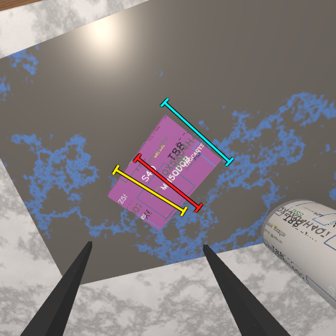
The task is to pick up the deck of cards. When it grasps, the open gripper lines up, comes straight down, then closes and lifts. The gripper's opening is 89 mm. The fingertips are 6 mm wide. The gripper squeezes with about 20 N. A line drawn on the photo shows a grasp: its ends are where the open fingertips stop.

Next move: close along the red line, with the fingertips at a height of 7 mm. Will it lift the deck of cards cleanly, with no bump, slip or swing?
No.
